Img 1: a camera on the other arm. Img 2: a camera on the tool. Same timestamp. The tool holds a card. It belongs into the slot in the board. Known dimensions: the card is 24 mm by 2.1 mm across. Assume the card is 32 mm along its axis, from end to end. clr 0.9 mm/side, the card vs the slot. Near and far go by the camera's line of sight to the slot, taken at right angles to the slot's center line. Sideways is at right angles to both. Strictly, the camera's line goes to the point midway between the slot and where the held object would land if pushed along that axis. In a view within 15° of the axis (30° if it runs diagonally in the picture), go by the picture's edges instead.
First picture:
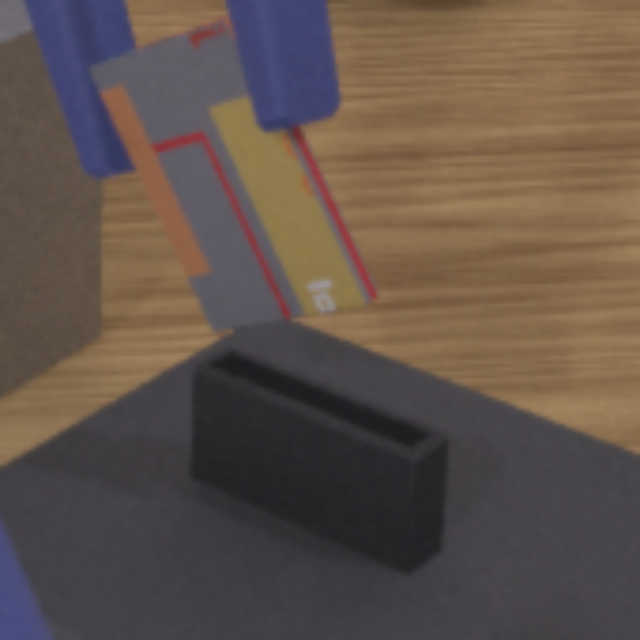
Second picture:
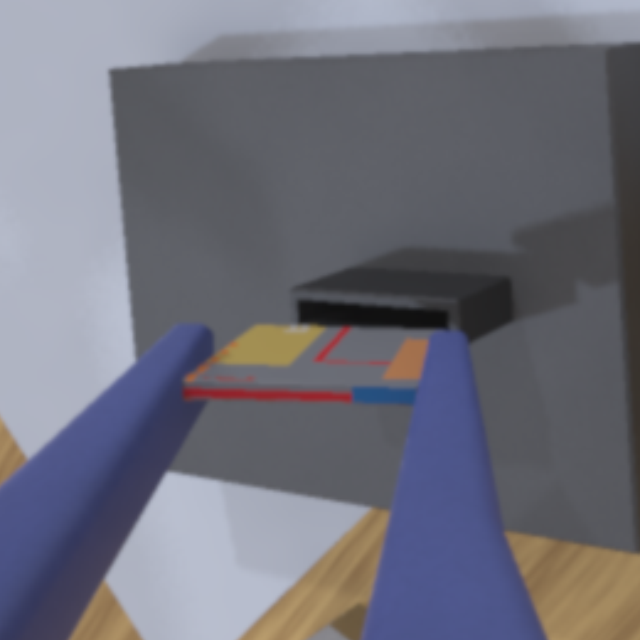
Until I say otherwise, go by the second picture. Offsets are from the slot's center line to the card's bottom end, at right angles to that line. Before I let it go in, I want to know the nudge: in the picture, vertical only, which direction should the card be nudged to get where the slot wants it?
Up
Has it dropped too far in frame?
Yes
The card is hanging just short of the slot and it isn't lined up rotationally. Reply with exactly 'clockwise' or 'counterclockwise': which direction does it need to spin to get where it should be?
counterclockwise
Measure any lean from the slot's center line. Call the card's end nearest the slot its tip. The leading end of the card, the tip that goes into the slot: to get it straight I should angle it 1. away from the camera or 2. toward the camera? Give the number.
2
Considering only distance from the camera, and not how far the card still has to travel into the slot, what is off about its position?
It is too close to the camera
